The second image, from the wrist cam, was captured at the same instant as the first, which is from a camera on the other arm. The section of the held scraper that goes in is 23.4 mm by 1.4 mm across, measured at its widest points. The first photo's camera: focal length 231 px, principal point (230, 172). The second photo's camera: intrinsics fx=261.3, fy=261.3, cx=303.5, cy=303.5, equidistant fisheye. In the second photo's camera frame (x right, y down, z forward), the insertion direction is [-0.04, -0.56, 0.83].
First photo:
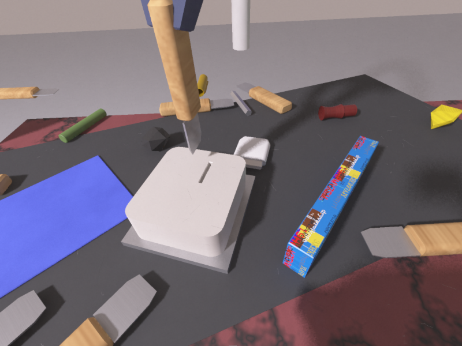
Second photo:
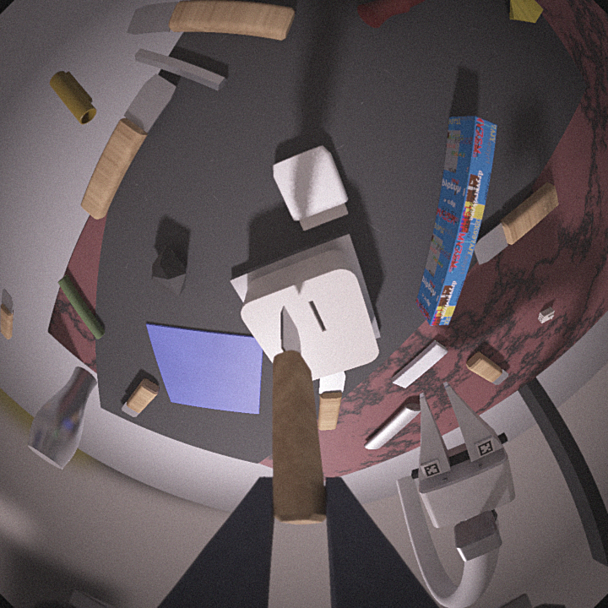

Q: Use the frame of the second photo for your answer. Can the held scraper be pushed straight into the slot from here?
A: Not yet. Swing the held scraper's rear end 3° towards the camera, pivoting on its tip. Shift the held scraper 16.0 mm right and 10.2 mm away from the camera. Then push it straight in.
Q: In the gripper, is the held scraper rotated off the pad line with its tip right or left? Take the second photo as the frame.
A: Left
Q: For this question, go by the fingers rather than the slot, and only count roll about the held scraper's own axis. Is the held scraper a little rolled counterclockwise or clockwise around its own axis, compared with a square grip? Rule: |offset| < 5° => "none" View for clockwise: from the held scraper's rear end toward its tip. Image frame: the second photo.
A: Counterclockwise
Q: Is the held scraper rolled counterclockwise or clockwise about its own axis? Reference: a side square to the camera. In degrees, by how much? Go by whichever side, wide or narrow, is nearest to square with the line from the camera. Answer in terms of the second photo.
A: Counterclockwise, 22°
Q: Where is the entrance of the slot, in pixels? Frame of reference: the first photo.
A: (205, 171)
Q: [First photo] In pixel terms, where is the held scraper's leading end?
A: (196, 147)
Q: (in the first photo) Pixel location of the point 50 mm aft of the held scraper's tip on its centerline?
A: (185, 91)
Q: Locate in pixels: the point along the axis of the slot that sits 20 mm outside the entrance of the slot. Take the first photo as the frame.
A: (202, 153)
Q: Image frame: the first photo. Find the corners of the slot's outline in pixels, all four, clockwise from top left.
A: (209, 162), (212, 162), (201, 182), (198, 182)
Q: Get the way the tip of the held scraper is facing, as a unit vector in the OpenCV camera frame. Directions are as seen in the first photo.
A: [0.05, 0.67, 0.74]
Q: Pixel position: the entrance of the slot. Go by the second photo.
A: (318, 316)
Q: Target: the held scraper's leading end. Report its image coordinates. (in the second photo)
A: (290, 317)
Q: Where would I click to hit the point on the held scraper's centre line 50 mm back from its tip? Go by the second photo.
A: (294, 394)
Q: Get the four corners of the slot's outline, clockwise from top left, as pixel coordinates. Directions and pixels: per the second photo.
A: (308, 302), (312, 300), (326, 329), (322, 331)
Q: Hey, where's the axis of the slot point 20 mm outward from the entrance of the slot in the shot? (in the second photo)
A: (321, 338)
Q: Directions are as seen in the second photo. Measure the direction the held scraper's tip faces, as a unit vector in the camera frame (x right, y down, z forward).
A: [-0.07, -0.61, 0.79]
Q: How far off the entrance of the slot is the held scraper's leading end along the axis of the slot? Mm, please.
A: 12.3 mm
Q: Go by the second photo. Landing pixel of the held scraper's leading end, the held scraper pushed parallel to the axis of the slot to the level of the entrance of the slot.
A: (290, 305)
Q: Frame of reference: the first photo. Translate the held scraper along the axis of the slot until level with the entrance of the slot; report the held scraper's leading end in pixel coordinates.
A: (198, 158)
